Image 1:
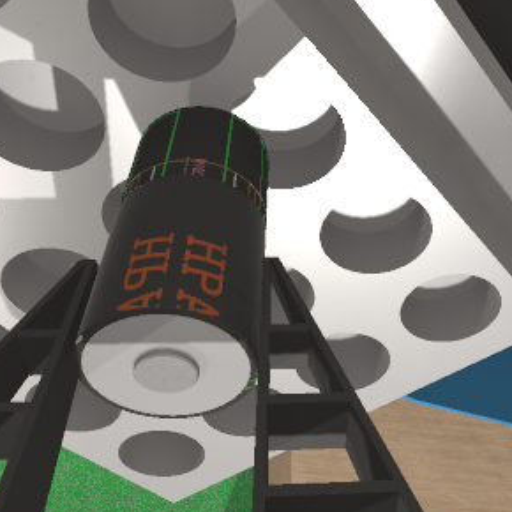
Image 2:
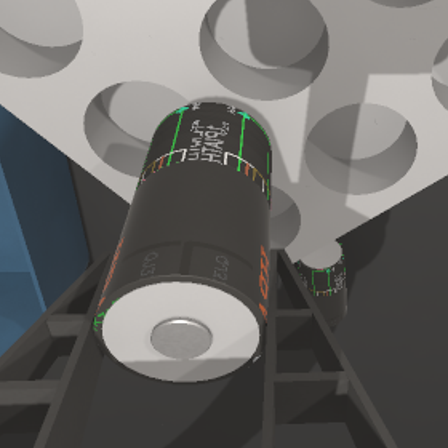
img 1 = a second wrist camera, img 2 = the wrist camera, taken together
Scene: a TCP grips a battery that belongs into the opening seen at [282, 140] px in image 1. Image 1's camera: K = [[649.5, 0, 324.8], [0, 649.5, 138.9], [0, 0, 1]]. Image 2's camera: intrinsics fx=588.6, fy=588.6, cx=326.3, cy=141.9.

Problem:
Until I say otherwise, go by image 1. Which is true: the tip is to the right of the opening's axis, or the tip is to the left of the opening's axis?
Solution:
Left

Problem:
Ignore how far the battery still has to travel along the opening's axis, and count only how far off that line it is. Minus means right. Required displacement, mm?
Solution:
-20 mm

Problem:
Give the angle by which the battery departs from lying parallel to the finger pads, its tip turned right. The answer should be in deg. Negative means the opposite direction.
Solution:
1

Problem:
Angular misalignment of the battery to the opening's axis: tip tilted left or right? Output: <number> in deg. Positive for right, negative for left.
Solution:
1

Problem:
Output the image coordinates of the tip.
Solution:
[204, 159]

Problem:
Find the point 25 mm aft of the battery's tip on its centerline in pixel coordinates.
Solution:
[192, 228]

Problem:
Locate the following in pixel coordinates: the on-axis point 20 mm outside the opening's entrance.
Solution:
[282, 187]

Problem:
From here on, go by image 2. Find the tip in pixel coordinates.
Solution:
[212, 152]

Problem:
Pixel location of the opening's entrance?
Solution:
[145, 132]

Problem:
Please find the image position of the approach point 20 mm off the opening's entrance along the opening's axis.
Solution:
[130, 176]

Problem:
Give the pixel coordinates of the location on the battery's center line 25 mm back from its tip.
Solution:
[202, 212]

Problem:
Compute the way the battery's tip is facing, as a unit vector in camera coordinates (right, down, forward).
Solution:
[-0.06, -0.56, 0.82]

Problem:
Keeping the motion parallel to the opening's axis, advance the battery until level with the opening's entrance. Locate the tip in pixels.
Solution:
[215, 134]

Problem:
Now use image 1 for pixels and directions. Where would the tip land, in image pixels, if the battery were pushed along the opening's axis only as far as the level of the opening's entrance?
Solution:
[207, 138]
